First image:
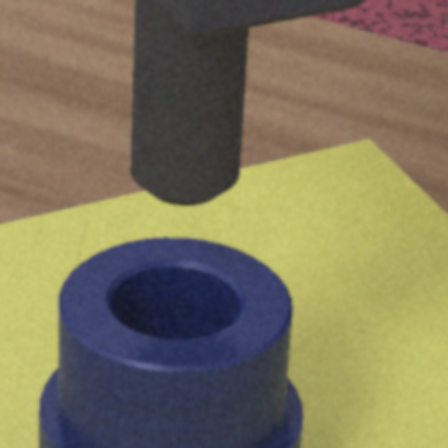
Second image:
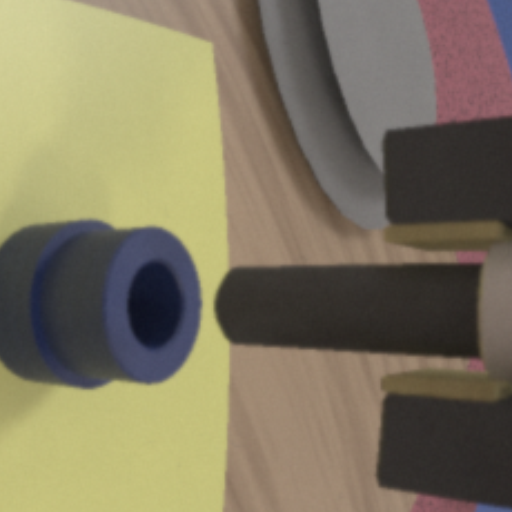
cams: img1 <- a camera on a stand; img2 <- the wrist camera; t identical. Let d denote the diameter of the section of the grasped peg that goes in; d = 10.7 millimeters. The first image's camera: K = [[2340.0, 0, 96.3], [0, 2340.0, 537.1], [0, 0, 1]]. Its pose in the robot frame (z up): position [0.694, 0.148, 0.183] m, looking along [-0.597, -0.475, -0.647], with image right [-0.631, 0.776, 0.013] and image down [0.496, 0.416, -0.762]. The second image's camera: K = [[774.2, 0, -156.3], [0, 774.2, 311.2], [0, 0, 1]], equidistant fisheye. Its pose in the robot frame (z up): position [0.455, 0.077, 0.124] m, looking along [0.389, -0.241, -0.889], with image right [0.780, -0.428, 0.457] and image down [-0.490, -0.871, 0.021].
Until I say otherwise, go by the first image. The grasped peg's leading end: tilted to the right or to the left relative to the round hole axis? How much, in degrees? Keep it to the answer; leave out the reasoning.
left, 0.1 degrees

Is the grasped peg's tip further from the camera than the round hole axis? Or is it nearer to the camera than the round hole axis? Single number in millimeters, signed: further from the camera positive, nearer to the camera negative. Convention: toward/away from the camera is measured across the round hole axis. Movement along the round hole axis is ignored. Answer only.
0

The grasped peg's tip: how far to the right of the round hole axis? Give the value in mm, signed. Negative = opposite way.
0

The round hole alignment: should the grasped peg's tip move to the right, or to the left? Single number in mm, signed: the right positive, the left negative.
0
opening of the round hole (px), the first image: (175, 299)
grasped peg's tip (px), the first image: (184, 186)
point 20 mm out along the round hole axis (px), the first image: (182, 127)
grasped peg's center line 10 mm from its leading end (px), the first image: (188, 96)
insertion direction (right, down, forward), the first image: [-0.01, 0.76, 0.65]
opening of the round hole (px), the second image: (157, 305)
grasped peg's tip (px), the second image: (228, 305)
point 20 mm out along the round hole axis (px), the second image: (268, 307)
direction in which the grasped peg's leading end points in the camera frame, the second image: [-0.46, -0.02, 0.89]
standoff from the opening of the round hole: 13 mm
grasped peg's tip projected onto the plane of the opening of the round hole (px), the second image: (156, 304)
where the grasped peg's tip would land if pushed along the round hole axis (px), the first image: (179, 299)
